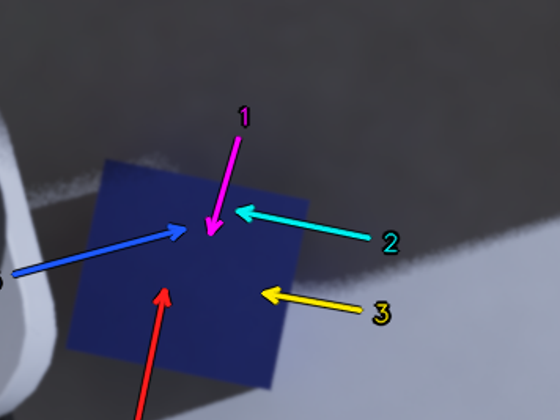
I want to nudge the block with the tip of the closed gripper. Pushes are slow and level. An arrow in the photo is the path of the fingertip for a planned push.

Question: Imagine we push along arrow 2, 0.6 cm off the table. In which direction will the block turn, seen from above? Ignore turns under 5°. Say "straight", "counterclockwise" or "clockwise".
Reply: counterclockwise
